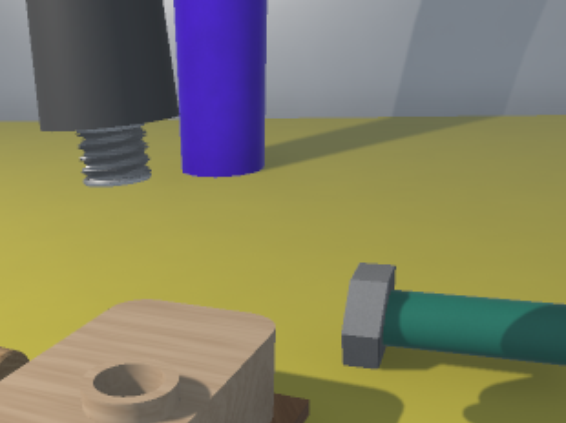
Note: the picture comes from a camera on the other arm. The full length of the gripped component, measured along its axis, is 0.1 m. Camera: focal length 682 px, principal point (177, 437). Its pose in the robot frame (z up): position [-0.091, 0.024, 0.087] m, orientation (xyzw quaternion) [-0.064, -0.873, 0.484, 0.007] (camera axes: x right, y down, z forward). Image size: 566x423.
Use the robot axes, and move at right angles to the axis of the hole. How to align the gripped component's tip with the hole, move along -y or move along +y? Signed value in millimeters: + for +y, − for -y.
14
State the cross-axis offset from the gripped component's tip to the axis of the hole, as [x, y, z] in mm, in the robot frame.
[2.0, 14.2, 0.0]
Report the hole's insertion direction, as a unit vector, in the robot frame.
[0.00, 0.00, -1.00]
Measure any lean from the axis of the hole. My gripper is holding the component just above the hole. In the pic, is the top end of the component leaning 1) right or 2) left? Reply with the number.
2
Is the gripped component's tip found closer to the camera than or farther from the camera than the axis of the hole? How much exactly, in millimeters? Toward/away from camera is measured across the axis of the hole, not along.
14 mm farther
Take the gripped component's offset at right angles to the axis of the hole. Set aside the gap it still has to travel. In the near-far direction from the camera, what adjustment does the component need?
Move it nearer the camera.
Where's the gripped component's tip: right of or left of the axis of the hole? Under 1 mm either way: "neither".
Right
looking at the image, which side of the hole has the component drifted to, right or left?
right
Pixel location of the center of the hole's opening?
(129, 379)
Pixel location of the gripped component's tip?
(117, 180)
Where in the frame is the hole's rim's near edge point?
(130, 396)
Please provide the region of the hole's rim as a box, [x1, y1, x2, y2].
[93, 363, 165, 397]
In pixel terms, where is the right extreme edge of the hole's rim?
(165, 376)
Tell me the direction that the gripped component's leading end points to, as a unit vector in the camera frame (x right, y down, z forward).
[0.09, 0.87, 0.49]
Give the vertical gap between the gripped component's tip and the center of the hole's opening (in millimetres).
43
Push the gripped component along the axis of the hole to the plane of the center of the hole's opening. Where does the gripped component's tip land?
(133, 353)
